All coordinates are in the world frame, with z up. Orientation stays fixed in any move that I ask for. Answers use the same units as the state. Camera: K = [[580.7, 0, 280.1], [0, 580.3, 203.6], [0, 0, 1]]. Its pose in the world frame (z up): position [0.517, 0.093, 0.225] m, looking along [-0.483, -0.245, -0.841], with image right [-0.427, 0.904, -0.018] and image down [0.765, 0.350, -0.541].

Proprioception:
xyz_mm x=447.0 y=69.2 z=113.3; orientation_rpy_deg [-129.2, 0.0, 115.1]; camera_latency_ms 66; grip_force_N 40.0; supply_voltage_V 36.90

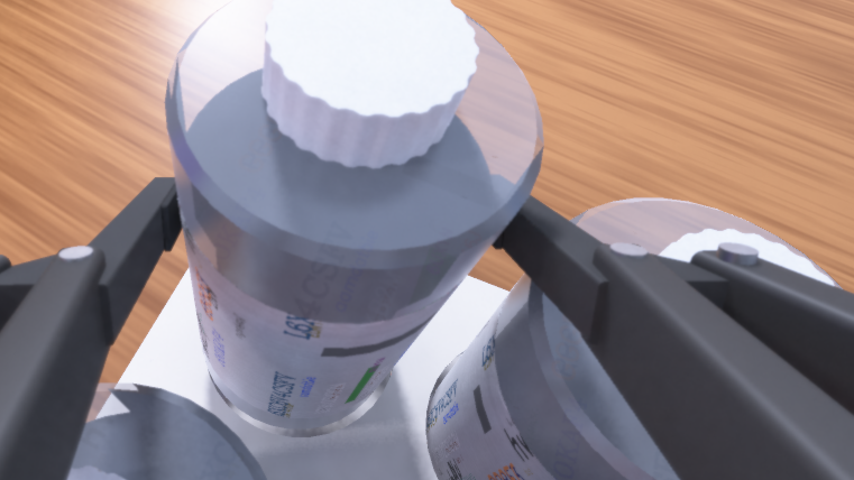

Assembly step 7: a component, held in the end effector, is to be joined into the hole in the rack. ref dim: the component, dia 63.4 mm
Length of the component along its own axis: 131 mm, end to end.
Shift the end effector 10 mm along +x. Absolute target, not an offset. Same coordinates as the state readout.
x=457.0 y=69.2 z=113.3
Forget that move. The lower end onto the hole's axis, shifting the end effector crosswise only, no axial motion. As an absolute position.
x=445.5 y=70.0 z=113.3
